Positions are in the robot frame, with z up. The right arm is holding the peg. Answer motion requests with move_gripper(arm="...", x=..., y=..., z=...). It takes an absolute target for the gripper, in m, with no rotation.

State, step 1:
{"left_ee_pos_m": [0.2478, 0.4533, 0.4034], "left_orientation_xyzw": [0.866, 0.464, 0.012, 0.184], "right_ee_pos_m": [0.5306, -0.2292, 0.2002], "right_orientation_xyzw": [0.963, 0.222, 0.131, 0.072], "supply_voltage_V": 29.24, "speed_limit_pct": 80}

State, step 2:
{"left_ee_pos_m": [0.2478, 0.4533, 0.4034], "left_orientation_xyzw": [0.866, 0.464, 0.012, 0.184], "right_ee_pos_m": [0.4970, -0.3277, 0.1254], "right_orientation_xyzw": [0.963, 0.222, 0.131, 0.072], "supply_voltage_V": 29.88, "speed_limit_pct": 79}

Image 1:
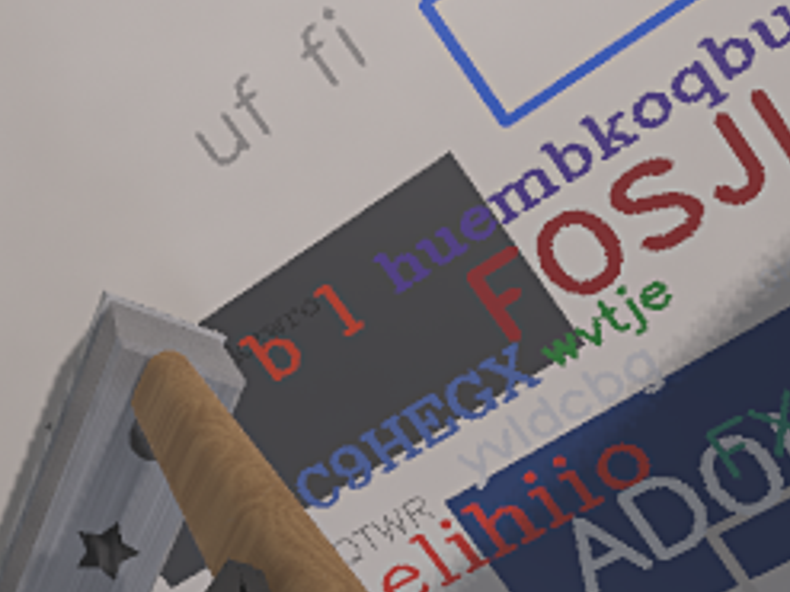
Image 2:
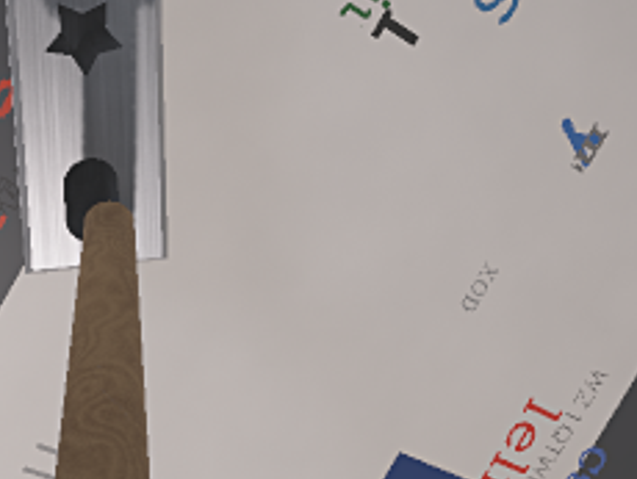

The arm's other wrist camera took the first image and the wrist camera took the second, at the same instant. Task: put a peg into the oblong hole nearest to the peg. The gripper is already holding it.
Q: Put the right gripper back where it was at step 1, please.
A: move_gripper(arm="right", x=0.5306, y=-0.2292, z=0.2002)
